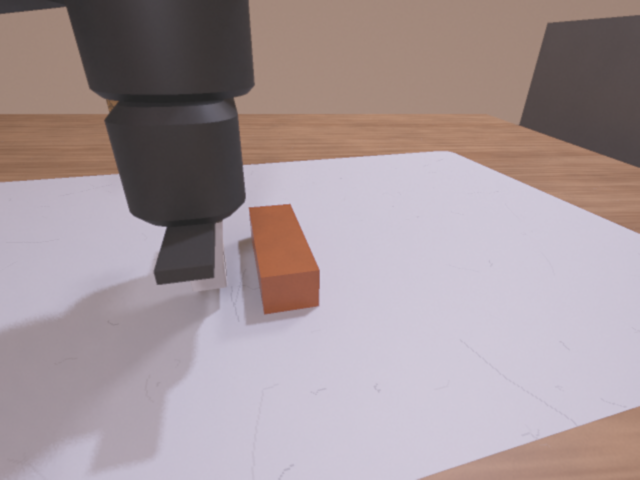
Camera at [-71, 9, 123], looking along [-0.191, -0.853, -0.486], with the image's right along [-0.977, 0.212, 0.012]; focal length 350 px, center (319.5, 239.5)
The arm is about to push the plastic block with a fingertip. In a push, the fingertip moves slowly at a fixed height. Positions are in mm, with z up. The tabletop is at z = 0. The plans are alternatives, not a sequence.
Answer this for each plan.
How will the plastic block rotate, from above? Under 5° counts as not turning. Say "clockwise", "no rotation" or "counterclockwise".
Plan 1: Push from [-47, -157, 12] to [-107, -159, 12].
counterclockwise
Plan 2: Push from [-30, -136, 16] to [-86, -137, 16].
counterclockwise
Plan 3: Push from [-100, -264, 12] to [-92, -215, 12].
no rotation
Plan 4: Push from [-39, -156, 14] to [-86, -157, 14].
counterclockwise
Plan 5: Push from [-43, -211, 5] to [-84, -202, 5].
clockwise
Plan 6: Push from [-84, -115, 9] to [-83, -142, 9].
no rotation
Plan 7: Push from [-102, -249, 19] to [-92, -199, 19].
no rotation
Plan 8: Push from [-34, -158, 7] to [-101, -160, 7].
counterclockwise
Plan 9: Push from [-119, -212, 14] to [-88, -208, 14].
counterclockwise
